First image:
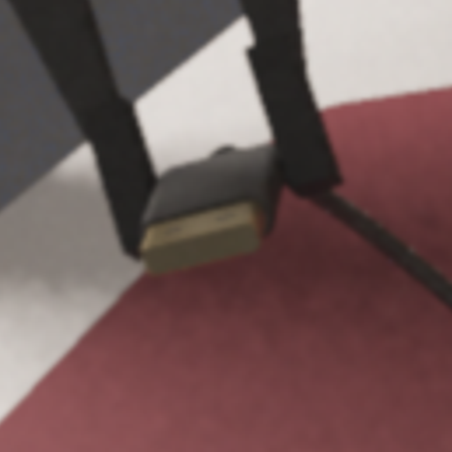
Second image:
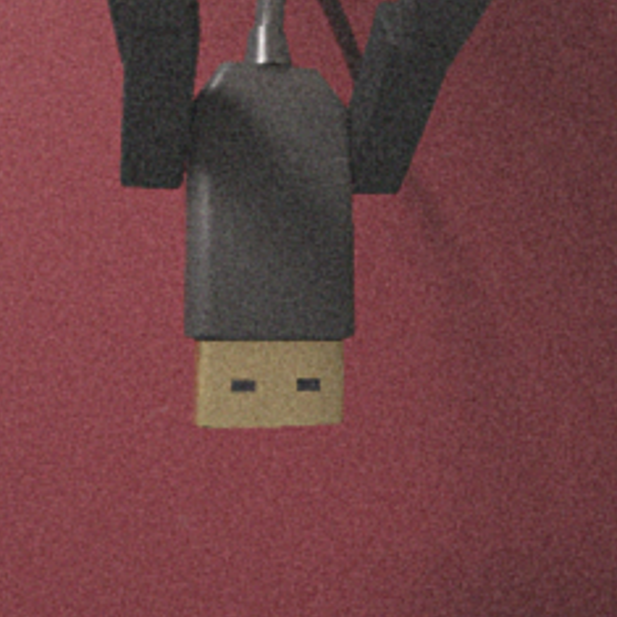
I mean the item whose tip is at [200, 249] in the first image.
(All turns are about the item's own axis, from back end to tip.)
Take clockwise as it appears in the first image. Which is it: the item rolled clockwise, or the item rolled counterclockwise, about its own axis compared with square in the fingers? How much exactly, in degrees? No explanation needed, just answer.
clockwise, 7°

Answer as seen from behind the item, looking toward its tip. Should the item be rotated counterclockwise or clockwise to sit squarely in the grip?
clockwise

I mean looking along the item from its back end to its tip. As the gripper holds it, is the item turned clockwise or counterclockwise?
counterclockwise
